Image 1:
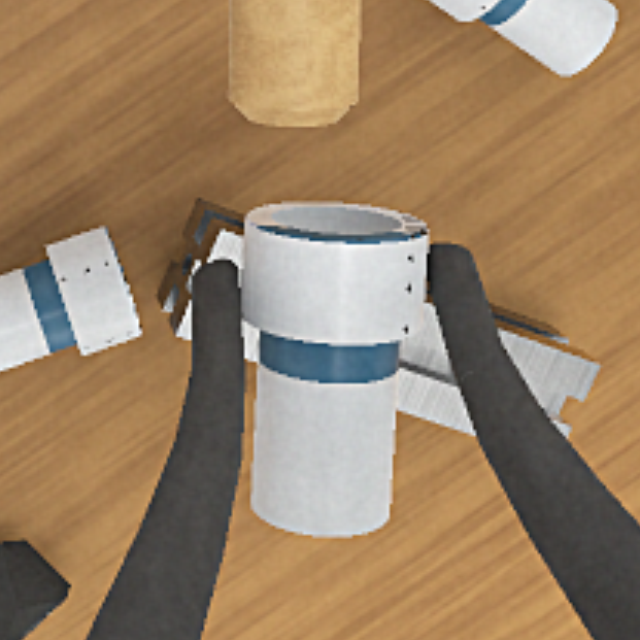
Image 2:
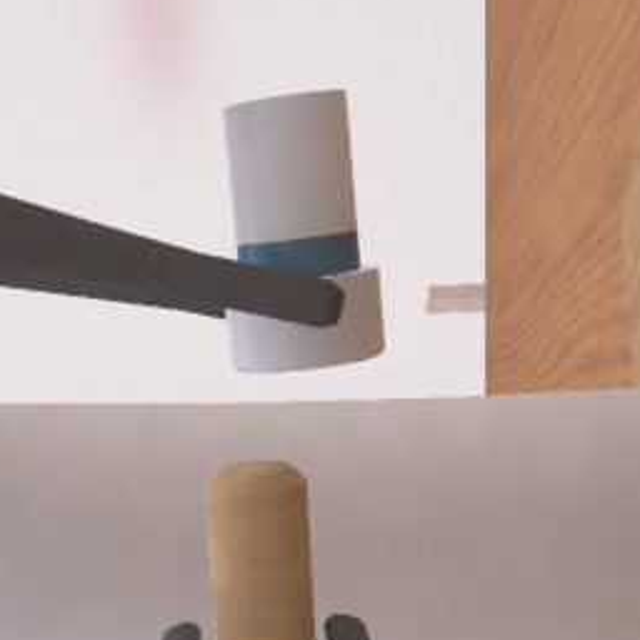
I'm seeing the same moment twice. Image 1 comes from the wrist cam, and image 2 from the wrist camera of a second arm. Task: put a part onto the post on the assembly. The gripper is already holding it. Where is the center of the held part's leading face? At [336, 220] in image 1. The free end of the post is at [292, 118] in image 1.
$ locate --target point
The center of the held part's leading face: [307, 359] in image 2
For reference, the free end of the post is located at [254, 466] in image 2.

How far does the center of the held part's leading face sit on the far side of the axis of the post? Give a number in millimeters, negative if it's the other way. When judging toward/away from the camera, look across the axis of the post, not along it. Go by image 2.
+6.3
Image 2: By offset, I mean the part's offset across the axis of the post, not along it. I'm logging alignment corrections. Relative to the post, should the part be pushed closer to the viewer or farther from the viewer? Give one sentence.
It should be pushed closer to the viewer.
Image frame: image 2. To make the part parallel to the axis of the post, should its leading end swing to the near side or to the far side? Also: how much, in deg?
near side, 2.4 degrees
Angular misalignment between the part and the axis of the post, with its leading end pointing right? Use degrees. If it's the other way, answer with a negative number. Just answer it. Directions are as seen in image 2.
+2.4
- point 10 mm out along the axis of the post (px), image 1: [290, 212]
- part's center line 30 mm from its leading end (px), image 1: [321, 481]
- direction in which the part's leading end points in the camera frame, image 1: [0.04, -0.99, -0.13]
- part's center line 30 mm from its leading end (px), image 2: [285, 125]
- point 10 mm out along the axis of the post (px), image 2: [249, 390]
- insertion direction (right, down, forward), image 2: [0.08, 0.98, 0.18]
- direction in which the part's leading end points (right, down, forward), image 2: [0.13, 0.97, 0.22]
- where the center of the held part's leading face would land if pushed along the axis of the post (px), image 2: [312, 455]
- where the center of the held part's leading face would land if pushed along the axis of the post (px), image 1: [338, 104]
